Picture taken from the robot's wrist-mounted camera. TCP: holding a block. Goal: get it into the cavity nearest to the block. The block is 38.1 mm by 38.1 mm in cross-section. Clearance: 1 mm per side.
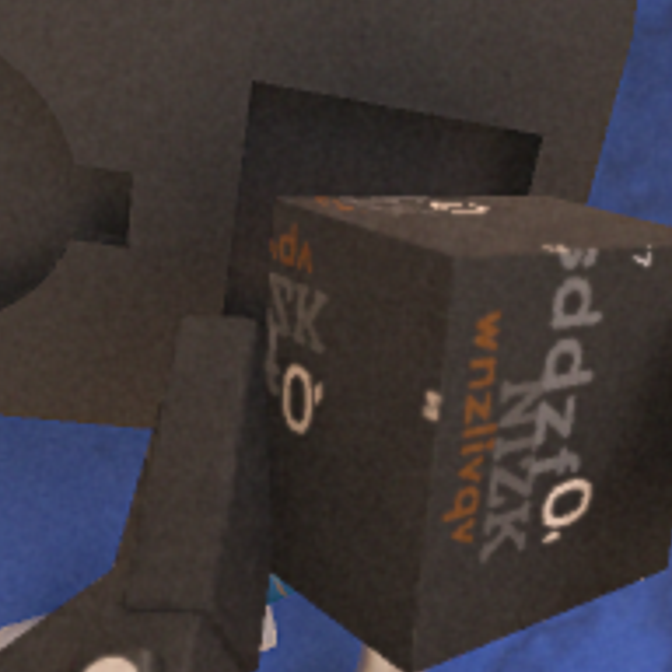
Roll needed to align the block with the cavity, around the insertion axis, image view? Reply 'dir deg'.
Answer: cw 2

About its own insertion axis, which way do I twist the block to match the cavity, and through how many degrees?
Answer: Clockwise, through 2 degrees.

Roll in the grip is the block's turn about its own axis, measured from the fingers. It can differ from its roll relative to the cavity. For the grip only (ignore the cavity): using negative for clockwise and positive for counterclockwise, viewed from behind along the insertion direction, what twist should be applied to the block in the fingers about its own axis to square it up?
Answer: 10°

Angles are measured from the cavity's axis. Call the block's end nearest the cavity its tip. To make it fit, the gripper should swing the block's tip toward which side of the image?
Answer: Right

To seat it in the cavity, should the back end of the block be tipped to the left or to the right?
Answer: left

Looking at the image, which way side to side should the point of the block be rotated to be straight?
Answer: Right
